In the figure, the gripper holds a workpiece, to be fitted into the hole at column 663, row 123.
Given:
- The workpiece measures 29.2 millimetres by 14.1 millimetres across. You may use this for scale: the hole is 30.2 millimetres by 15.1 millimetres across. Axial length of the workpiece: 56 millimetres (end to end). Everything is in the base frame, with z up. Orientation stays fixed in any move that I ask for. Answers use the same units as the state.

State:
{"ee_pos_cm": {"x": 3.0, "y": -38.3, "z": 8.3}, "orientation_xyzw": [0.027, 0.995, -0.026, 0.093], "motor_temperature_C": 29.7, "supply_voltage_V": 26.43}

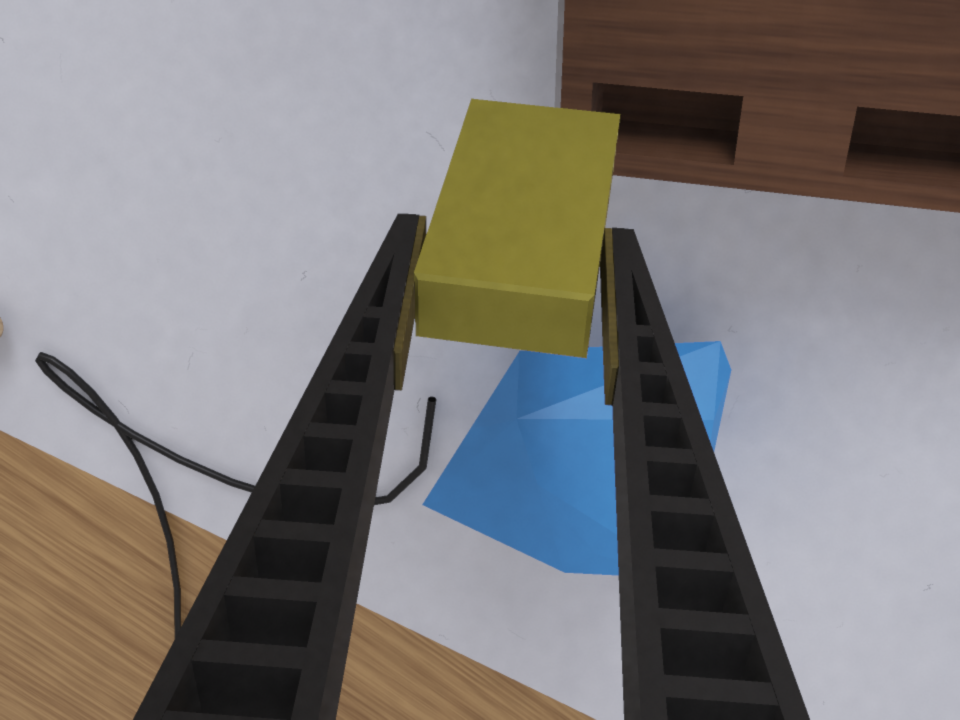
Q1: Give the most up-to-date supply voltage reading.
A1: 26.43 V
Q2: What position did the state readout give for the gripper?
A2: {"x": 3.0, "y": -38.3, "z": 8.3}
